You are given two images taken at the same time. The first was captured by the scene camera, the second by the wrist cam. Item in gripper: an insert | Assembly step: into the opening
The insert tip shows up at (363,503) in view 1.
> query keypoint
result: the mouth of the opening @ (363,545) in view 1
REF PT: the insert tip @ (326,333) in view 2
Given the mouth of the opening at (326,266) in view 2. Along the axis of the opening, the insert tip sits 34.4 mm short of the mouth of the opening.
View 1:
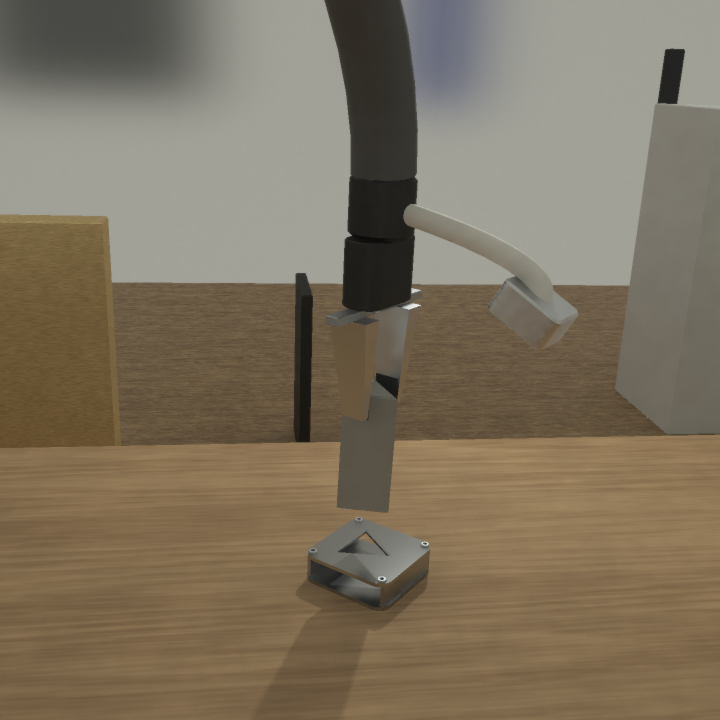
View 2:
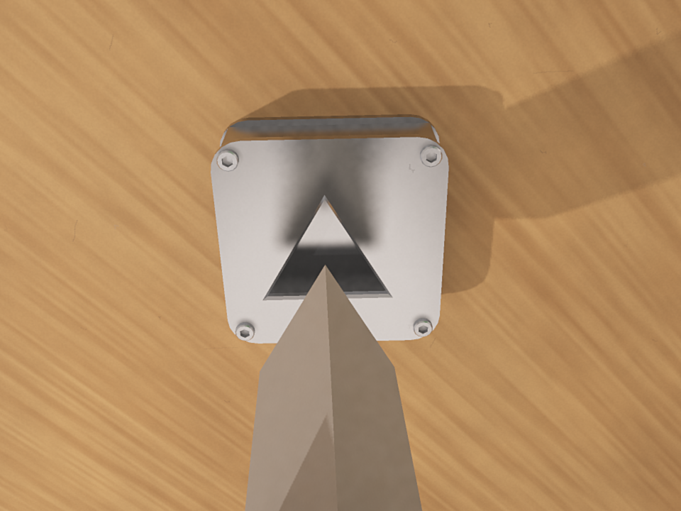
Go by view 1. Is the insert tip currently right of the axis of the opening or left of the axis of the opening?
left

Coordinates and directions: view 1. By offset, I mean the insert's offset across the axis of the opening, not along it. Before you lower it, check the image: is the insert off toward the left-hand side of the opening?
Yes

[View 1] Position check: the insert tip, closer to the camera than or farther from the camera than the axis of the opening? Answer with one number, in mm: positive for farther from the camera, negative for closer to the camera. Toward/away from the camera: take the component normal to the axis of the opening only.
1

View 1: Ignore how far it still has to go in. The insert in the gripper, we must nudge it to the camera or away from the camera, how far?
To the camera, 1 mm.

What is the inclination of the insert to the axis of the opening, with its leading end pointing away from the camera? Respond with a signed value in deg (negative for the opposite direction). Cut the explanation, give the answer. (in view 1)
3

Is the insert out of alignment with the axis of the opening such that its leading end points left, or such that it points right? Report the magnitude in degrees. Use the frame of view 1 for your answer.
left, 1 degree

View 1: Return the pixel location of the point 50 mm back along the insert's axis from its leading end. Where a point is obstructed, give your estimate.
(368,442)

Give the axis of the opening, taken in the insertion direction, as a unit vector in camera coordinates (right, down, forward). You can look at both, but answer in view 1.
[-0.04, 0.95, 0.32]

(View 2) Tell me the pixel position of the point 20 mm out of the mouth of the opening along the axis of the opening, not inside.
(326,300)

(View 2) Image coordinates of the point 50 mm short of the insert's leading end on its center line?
(332,461)

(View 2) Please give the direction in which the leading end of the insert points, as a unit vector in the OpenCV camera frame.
[-0.04, -0.44, 0.90]

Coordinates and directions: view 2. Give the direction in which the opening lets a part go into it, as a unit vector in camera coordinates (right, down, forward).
[-0.01, -0.48, 0.88]

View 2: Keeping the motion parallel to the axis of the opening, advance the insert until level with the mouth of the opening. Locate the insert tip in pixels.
(326,271)

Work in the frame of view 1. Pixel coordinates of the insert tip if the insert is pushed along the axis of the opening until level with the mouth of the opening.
(361,544)

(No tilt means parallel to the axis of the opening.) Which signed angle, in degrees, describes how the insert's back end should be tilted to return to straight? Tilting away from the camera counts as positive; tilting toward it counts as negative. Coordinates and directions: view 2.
+3°

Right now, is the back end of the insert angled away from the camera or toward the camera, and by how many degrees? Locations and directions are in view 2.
Toward the camera, 3 degrees
